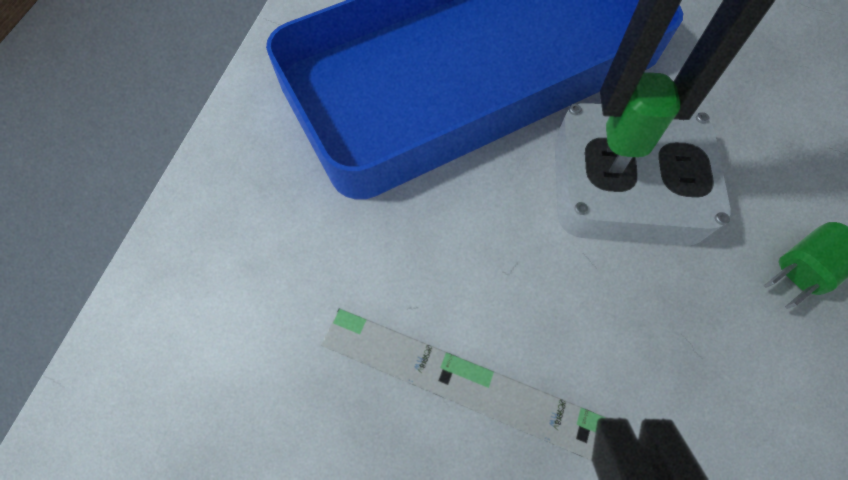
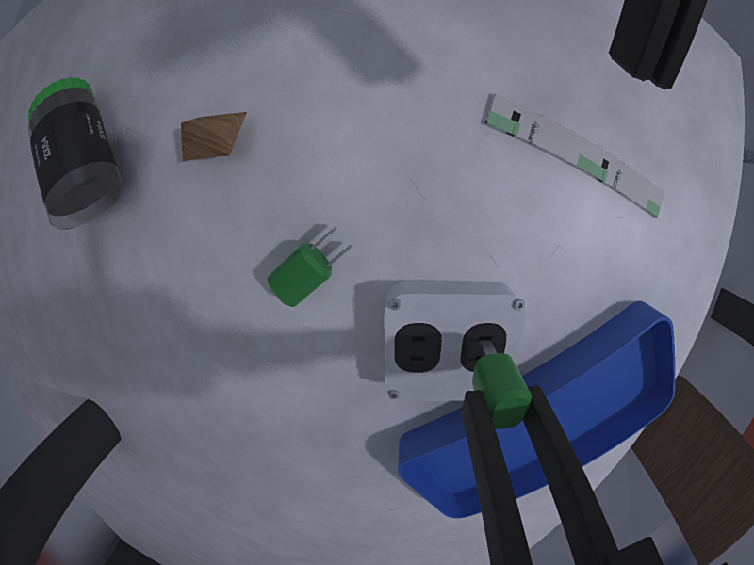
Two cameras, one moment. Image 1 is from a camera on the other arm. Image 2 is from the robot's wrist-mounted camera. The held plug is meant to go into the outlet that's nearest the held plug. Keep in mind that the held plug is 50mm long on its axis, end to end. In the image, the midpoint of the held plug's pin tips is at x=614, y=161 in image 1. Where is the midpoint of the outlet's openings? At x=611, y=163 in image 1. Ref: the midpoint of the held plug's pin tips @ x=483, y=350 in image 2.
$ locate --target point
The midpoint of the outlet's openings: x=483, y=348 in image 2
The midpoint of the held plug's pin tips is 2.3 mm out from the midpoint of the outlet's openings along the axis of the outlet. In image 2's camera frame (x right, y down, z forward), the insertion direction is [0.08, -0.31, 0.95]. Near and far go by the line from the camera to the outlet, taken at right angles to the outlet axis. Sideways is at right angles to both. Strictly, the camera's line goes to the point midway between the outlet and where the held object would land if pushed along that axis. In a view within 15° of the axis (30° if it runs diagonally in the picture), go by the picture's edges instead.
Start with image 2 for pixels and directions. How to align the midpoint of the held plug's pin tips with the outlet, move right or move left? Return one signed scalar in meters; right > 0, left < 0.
0.0007
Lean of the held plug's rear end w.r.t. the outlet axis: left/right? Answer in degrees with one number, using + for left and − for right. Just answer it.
0
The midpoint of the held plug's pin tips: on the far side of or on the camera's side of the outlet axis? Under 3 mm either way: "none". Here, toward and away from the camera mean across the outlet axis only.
none
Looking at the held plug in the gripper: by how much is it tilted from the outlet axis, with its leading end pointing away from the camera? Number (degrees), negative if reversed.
-3
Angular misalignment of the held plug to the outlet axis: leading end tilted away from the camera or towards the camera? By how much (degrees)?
Towards, 3 deg
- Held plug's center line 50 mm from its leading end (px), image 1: x=655, y=89
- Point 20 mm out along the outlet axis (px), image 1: x=626, y=140
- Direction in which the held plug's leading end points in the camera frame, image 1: [0.02, 0.45, 0.89]
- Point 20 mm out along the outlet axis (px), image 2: x=492, y=368
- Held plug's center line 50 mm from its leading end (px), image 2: x=509, y=414
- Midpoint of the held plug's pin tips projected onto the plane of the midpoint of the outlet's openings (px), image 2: x=482, y=348
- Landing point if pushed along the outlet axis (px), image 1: x=612, y=164
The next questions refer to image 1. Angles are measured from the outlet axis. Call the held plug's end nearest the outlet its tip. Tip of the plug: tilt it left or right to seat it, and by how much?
Left by 3°
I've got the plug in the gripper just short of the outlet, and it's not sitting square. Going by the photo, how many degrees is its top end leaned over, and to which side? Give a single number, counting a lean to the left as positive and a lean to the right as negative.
3°
